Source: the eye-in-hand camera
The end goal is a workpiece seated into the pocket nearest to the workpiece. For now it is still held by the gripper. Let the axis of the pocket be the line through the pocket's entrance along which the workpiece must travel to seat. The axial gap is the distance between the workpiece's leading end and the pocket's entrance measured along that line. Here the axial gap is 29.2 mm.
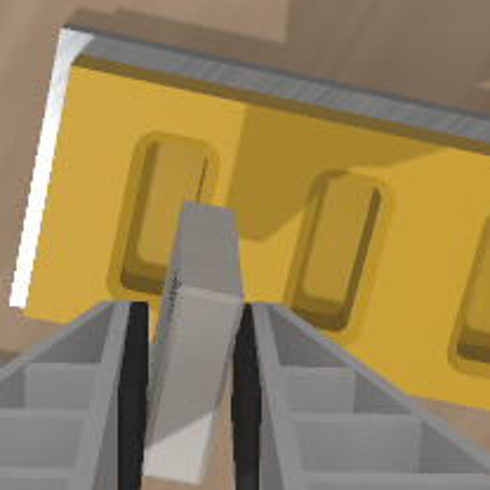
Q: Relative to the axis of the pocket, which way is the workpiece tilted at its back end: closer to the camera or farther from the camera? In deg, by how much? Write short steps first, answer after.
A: If it were straight, the workpiece would be seen about 18° from end-on
It's seen about 18° from end-on
Its back end leans 18 - 18 = 0°
Final answer: 0 deg
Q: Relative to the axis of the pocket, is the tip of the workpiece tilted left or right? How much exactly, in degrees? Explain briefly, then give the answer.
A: Tip at [192, 281]
30 mm back along its center line: [190, 365]
If it were straight, that would be at [190, 365]
The difference has a component of 0.0 px left
At about 8.83 px/mm, that's 0.0 / 8.83 = 0.0 mm
Its back end leans asin(0.0 / 30) = 0° that way
Final answer: 0 deg
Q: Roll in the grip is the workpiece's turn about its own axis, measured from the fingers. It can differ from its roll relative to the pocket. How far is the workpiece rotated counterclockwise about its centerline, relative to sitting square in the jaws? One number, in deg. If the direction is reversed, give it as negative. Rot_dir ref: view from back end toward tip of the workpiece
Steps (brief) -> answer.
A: Across its tip, its midline runs from [170, 277] to [213, 286]
Square in the fingers, that would run from [170, 281] to [213, 282]
So it's rolled about 11° clockwise
Final answer: -11
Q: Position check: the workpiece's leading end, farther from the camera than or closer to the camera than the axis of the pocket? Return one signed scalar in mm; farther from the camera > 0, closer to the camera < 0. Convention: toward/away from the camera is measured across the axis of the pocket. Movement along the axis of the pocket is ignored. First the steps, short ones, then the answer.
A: Tip at [192, 281], pocket at [162, 224]
Gap along the axis ≈ 29.2 mm
Pushed straight in, it lands at [192, 223]
Its miss has a component of 2.2 px closer to the camera
Scale that way ≈ 6.11 px/mm
Offset = 2.2 / 6.11 = 0.4 mm
Final answer: -0.4
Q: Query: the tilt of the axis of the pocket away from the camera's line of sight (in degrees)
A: 16 deg
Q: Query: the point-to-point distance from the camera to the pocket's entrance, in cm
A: 20.1 cm
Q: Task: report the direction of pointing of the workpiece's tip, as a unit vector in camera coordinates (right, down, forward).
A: [0.00, -0.29, 0.96]
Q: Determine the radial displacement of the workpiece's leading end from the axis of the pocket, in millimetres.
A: 4.8 mm
